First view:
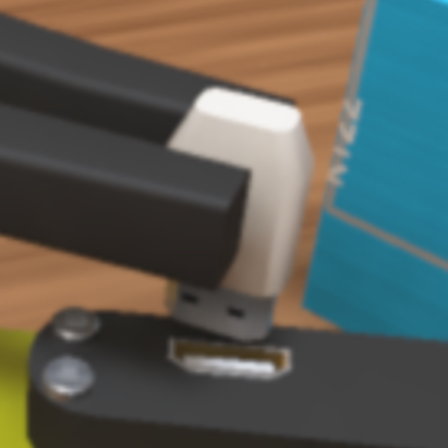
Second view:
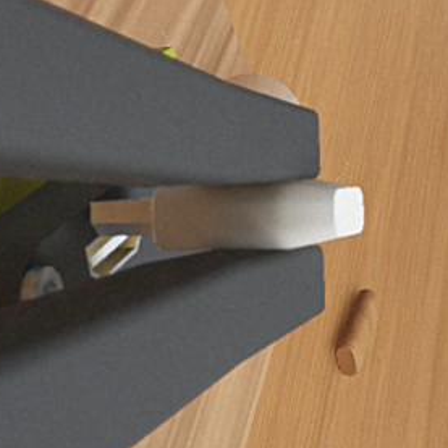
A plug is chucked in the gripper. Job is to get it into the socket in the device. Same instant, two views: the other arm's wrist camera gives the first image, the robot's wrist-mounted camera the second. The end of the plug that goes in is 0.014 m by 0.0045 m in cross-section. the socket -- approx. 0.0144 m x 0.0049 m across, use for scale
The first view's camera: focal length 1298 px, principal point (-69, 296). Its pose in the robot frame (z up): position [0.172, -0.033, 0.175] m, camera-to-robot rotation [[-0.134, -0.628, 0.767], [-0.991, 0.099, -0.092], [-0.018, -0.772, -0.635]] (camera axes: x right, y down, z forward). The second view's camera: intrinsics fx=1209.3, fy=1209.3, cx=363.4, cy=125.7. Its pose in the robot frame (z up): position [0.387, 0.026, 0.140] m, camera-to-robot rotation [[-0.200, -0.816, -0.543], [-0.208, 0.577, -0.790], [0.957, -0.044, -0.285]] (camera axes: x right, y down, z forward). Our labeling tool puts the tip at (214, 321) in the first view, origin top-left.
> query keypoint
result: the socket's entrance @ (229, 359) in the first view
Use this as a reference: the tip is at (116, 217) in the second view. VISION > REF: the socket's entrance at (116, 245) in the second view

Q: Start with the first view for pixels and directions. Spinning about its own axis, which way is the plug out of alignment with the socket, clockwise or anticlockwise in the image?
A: It's out clockwise.
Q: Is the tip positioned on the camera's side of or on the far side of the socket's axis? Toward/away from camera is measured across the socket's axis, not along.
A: Far side
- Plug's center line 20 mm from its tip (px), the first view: (234, 195)
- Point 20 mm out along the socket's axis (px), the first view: (250, 235)
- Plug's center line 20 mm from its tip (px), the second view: (257, 213)
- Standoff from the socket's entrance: 2.1 mm
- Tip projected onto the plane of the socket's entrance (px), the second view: (102, 217)
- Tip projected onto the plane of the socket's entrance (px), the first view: (212, 333)
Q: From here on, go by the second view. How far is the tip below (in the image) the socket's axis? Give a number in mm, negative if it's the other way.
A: -3.8
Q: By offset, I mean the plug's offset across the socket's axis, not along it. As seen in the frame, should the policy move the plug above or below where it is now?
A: Below
